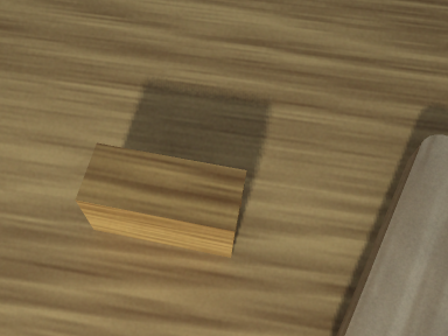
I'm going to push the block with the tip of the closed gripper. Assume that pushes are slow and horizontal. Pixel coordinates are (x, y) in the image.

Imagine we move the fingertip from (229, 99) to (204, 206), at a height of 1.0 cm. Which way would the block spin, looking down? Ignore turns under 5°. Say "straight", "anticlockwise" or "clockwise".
clockwise
